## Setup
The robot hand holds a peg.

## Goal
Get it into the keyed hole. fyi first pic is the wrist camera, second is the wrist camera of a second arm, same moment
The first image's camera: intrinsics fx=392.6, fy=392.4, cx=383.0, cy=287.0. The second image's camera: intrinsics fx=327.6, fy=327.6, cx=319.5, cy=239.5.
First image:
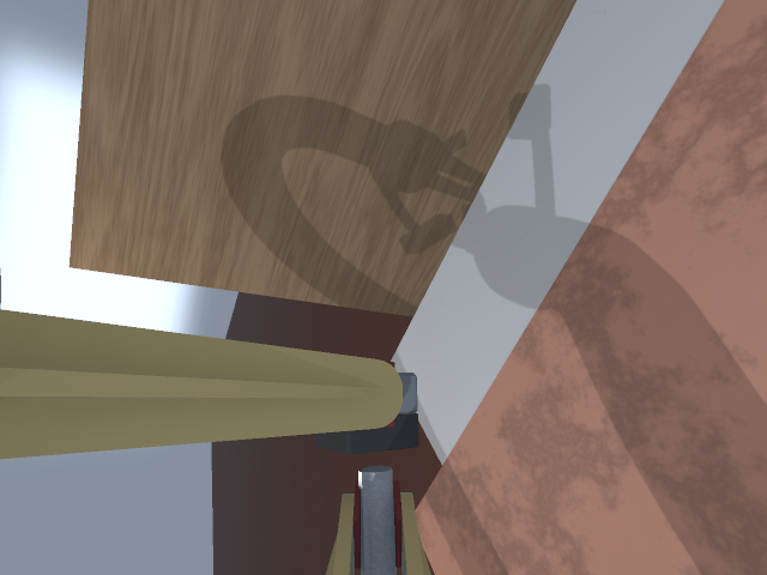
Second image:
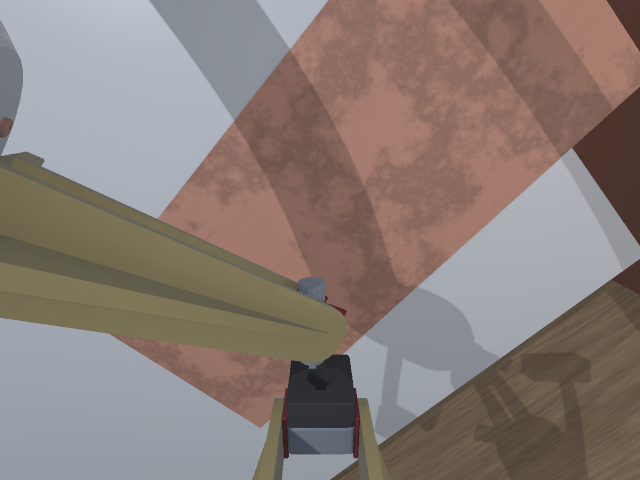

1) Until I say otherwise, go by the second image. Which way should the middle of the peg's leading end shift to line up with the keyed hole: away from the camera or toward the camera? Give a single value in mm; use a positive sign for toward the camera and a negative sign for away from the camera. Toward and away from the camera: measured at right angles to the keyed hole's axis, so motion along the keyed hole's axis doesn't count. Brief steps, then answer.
The second image: tip at [312, 357], keyed hole at [320, 376]
The first image: tip at [377, 468], keyed hole at [366, 446]
Let g be the gap along the axis, d the offset away from the second image's camera, and s the offset to the right in the second image
s ≈ -3.1 mm
In the second image it looks 6.6 mm out along the axis: 0.76 g + 0.64 d + 0.01 s = 6.6
In the first image it looks 6.9 mm out along the axis: 0.99 g - 0.07 d - 0.12 s = 6.9
Solving: g = 6.8 mm, d = 2.3 mm
Answer: 2.3
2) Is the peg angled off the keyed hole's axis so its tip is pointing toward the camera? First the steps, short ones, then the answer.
If it were straight, the peg would be seen about 53° from end-on
It's seen about 55° from end-on
Its rear end leans 55 - 53 = 2° away from the camera, so its tip points toward the camera
Answer: Yes
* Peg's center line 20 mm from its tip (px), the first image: [379, 536]
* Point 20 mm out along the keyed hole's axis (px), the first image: [366, 512]
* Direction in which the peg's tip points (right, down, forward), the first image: [-0.04, -0.97, 0.23]
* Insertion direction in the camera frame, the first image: [-0.01, -0.97, 0.25]
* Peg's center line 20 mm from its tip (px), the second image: [311, 310]
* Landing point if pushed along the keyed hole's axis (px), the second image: [312, 372]
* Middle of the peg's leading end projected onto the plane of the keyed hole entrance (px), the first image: [377, 447]
